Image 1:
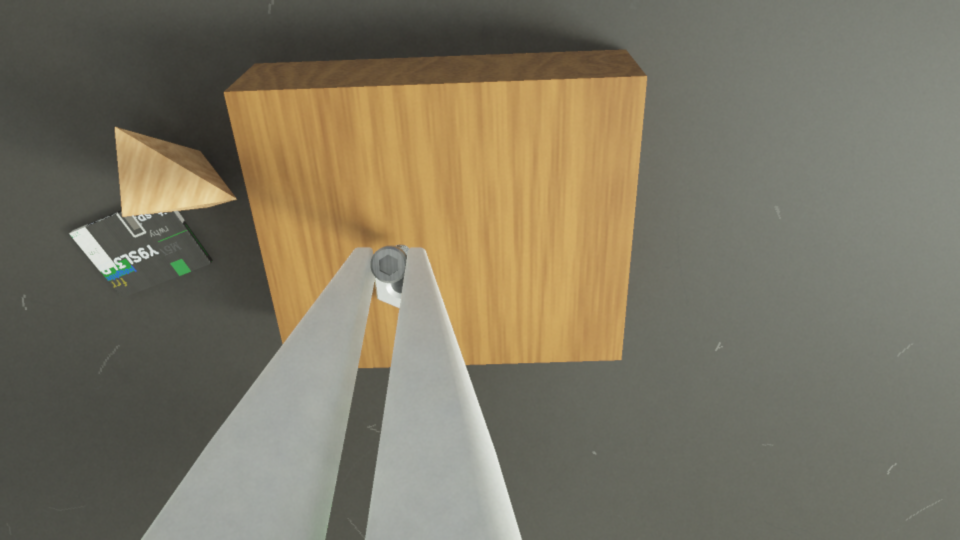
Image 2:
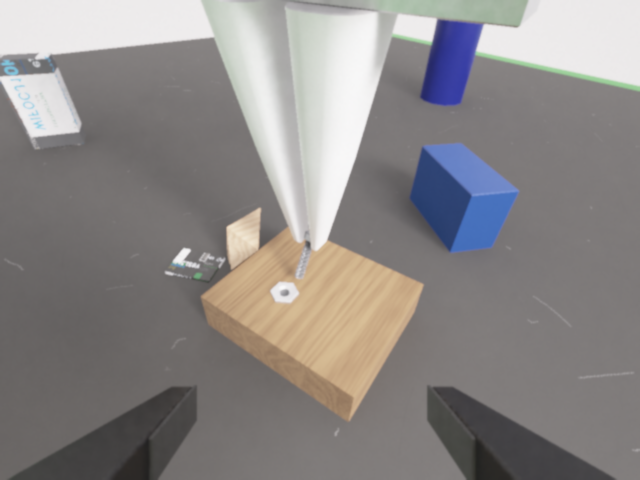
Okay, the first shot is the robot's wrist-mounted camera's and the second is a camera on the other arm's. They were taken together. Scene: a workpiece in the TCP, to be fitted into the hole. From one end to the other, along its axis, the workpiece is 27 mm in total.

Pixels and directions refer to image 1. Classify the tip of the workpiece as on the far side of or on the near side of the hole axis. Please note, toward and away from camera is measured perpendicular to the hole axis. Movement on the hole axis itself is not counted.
Near side
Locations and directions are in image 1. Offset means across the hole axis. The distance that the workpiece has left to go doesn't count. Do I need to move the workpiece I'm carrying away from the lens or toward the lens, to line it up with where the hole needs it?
I need to move it away from the lens.
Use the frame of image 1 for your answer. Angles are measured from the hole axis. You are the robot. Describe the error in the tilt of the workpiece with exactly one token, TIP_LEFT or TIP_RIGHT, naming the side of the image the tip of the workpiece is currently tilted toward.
TIP_RIGHT
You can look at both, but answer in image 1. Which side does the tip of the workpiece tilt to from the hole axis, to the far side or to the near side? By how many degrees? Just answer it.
Far side, 24.5 degrees
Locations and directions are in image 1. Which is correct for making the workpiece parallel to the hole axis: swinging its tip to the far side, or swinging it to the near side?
Near side
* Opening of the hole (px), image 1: (401, 286)
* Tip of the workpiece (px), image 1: (401, 254)
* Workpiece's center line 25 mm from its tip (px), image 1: (389, 264)
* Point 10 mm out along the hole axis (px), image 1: (397, 308)
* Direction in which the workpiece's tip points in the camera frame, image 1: [-0.02, -0.11, 0.99]
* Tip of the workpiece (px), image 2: (298, 276)
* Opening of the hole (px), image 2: (284, 291)
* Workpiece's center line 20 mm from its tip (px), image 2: (309, 244)
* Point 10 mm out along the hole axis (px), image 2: (283, 278)
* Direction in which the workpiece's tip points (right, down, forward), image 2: [-0.29, 0.89, 0.34]
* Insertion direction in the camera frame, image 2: [-0.02, 0.76, 0.65]
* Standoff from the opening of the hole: 2.7 mm
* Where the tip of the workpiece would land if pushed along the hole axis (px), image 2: (298, 280)
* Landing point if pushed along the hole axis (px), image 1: (402, 248)
